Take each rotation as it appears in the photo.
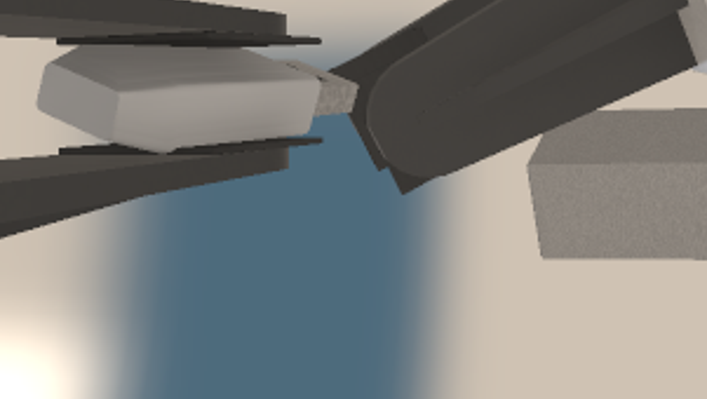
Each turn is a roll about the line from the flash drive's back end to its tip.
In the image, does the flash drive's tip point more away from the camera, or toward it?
Away

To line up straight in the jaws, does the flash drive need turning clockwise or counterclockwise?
Counterclockwise

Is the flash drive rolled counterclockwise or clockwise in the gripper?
Clockwise
